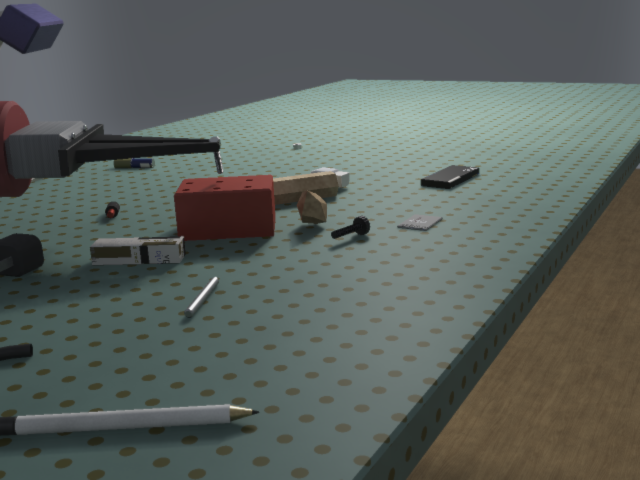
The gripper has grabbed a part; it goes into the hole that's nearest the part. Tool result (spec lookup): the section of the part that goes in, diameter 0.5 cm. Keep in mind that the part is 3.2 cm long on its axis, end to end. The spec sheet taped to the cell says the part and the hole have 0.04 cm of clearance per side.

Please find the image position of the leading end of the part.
(220, 172)

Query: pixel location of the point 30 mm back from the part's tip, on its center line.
(214, 140)

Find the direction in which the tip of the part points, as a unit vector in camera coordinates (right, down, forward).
[0.06, 0.72, 0.69]

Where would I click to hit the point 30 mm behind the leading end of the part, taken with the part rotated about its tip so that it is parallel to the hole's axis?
(217, 134)

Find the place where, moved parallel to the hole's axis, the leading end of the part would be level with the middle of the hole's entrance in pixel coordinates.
(221, 181)

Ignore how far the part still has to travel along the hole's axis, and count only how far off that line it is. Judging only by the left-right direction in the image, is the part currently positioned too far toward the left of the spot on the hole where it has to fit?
No

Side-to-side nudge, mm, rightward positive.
-1.2 mm

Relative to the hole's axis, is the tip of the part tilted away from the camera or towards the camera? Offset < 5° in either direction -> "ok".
Away

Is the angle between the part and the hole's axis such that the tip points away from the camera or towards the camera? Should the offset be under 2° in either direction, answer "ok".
Away

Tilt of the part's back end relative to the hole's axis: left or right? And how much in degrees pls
Left, 5°

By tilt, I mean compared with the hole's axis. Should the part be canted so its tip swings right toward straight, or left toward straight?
Left

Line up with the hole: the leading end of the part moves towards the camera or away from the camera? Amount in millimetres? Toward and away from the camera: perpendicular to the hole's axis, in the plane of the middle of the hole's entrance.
Can't tell exactly from this view: somewhere between 14.0 mm towards and 1.0 mm away. I'd look again from closer, or from another side.
